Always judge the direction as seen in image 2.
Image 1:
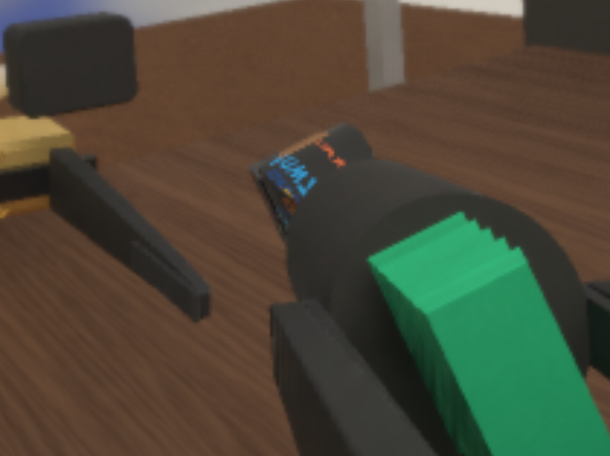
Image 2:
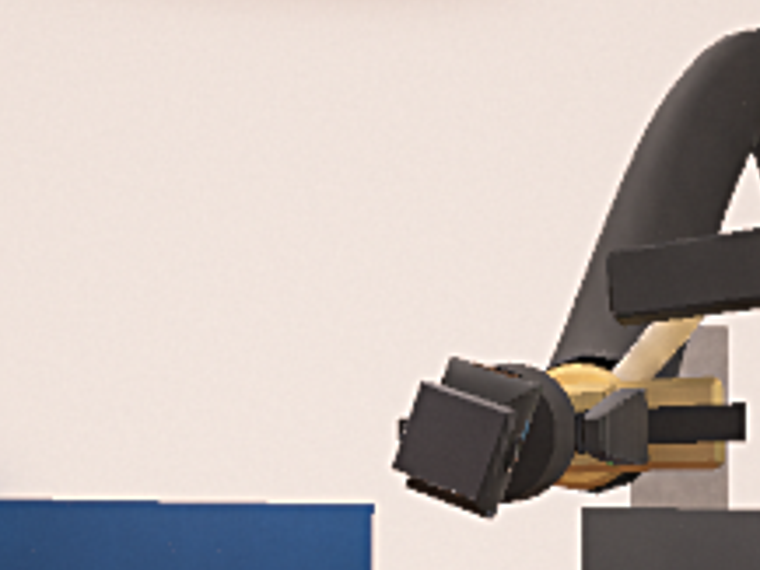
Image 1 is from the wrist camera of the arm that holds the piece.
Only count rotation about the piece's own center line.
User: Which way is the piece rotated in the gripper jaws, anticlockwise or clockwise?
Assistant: Clockwise
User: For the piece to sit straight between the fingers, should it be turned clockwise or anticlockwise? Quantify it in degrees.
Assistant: 22.1 degrees anticlockwise
